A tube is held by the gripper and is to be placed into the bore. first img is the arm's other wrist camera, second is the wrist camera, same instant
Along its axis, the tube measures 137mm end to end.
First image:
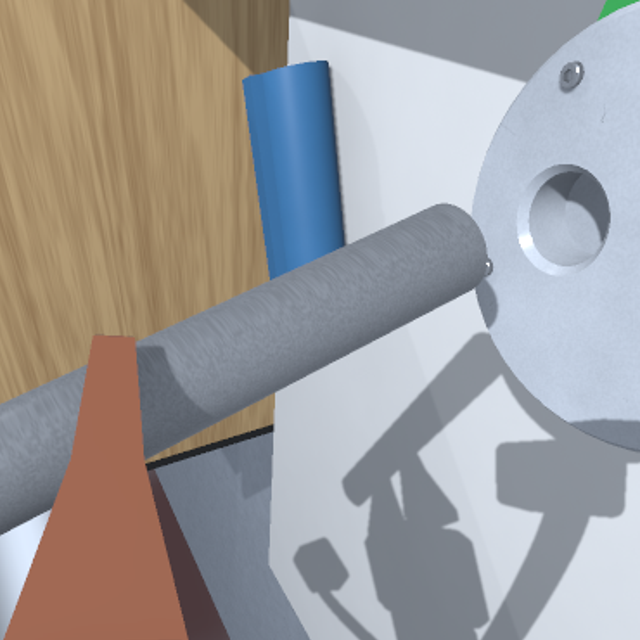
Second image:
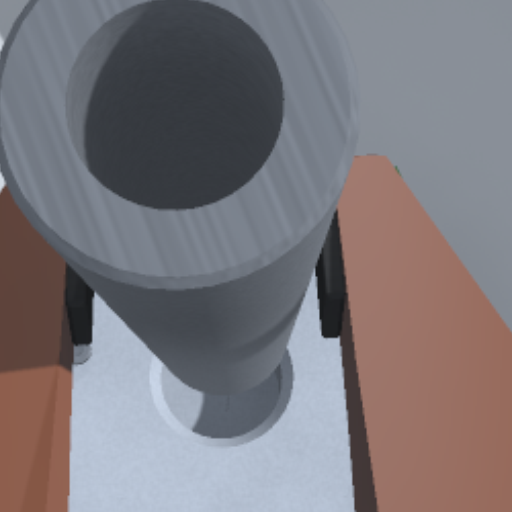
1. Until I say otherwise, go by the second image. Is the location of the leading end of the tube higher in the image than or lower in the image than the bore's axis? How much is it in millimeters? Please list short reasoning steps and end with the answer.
Tip at [222, 328], bore at [221, 375]
Gap along the axis ≈ 32.5 mm
Pushed straight in, it lands at [221, 376]
Its miss has a component of 0.5 px toward the bottom of the picture
Scale that way ≈ 5.33 px/mm
Offset = 0.5 / 5.33 = 0.1 mm
Answer: 0.1 mm lower
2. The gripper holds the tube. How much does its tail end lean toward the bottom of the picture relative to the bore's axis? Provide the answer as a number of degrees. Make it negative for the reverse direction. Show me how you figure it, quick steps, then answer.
Tip at [222, 328]
50 mm back along its center line: [214, 289]
If it were straight, that would be at [223, 218]
The difference has a component of 68.6 px toward the bottom of the picture
At about 7.67 px/mm, that's 68.6 / 7.67 = 8.9 mm
Its tail end leans asin(8.9 / 50) = 10° that way, so its tip points toward the top of the picture
Answer: 10
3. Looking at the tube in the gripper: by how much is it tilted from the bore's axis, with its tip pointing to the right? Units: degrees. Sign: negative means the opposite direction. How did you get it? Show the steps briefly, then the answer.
Tip at [222, 328]
50 mm back along its center line: [214, 289]
If it were straight, that would be at [223, 218]
The difference has a component of 9.4 px to the left
At about 8.11 px/mm, that's 9.4 / 8.11 = 1.2 mm
Its tail end leans asin(1.2 / 50) = 1° that way, so its tip points to the right
Answer: 1
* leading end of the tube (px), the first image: [449, 249]
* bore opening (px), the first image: [559, 221]
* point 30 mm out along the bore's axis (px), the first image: [458, 247]
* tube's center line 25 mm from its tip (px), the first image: [363, 291]
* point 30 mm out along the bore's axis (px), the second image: [222, 331]
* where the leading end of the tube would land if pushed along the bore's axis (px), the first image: [559, 222]
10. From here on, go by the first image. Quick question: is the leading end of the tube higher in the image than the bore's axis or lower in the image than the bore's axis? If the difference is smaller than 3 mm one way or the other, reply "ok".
ok
